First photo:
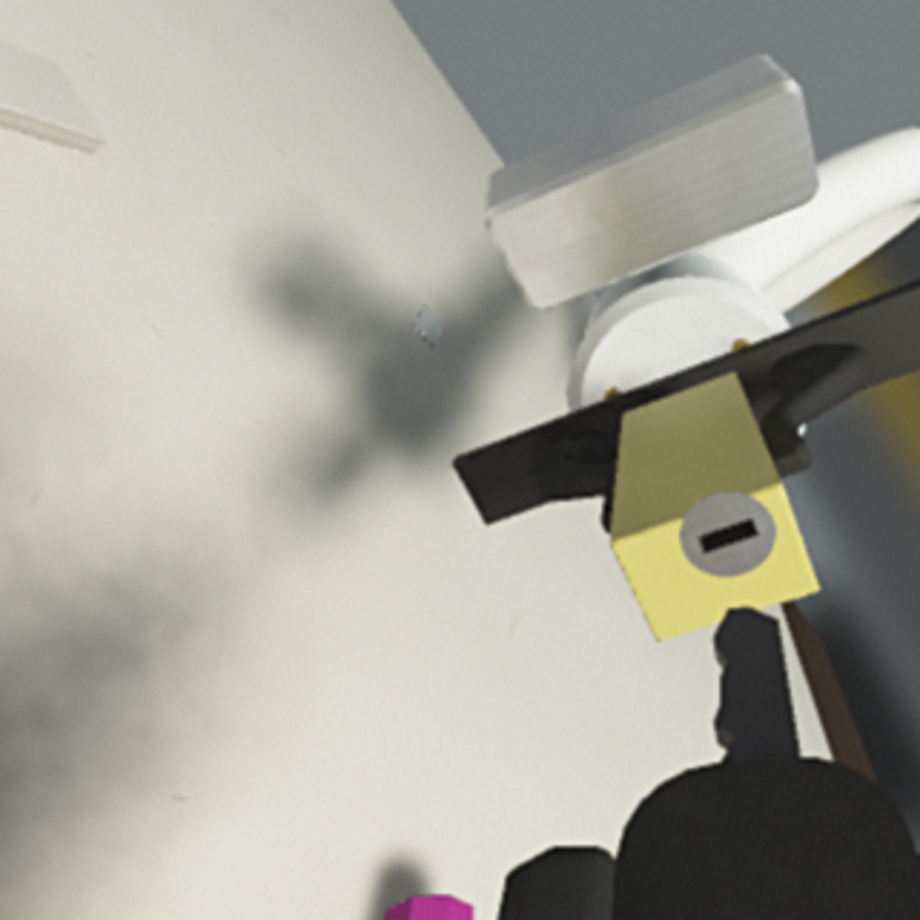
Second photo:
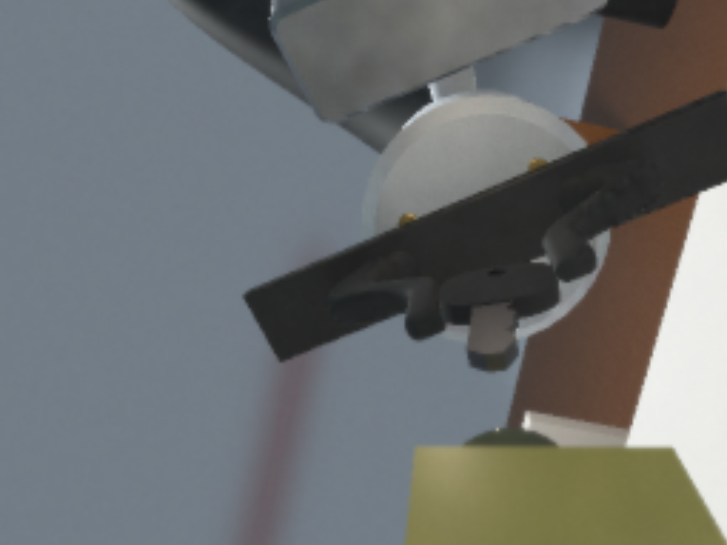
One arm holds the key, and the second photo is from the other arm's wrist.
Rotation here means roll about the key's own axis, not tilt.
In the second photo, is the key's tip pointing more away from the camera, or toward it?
toward

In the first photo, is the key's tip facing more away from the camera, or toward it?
away

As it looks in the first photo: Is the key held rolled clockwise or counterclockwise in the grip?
counterclockwise

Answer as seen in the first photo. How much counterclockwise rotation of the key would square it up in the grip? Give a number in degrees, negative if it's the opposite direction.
-13

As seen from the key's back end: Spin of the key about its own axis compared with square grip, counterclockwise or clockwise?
counterclockwise

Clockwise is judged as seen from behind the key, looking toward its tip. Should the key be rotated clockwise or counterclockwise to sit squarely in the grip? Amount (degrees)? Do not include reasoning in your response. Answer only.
clockwise, 13°
